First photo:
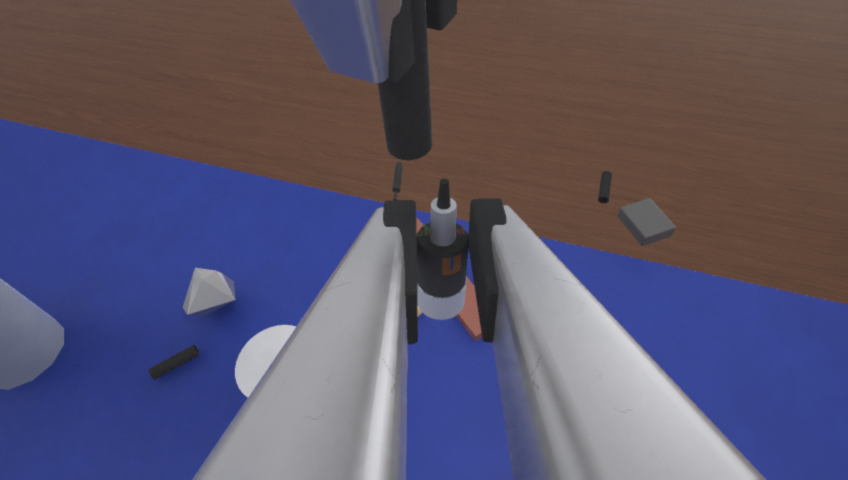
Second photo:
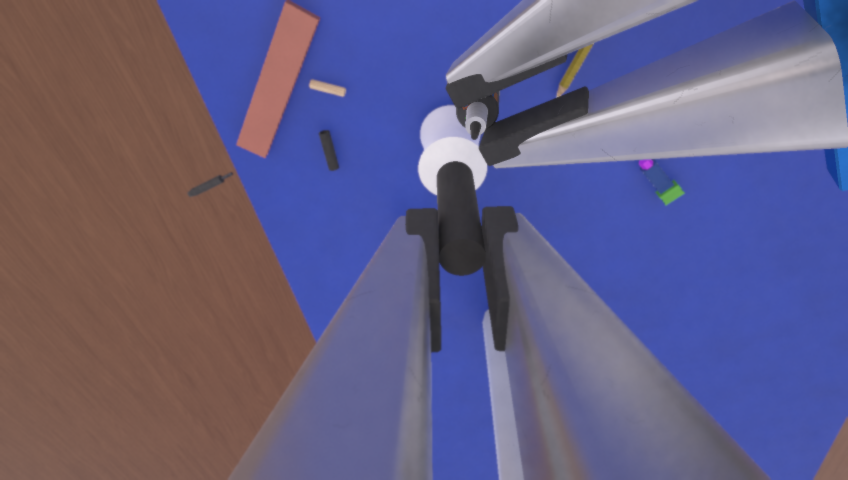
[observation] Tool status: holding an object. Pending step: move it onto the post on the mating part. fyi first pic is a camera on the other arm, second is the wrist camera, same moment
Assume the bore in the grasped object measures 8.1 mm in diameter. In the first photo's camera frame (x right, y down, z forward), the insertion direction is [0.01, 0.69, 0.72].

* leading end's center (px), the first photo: (409, 145)
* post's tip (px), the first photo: (444, 181)
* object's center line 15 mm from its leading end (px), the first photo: (404, 90)
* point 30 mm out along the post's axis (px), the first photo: (448, 50)
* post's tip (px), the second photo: (474, 136)
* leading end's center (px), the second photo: (454, 177)
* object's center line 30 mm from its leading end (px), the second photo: (460, 237)
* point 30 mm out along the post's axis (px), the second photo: (468, 192)
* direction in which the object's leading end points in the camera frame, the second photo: [0.01, -0.59, 0.81]
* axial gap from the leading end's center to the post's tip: 2.7 mm
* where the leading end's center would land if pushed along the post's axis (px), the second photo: (455, 172)
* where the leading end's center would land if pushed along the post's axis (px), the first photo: (410, 154)
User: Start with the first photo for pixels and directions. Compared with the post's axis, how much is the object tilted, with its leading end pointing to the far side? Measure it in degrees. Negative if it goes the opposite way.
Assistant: 6.8
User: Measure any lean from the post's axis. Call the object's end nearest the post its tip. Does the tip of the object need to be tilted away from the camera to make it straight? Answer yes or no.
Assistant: no
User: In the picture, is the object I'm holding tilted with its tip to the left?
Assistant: No
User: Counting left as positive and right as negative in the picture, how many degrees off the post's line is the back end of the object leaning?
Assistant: 2.5°
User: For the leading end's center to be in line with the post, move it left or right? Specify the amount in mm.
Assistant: right, 7.9 mm
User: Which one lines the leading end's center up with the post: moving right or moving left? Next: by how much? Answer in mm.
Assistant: right, 7.9 mm
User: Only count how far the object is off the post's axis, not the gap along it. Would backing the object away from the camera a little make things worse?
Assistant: Yes
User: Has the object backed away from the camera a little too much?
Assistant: Yes
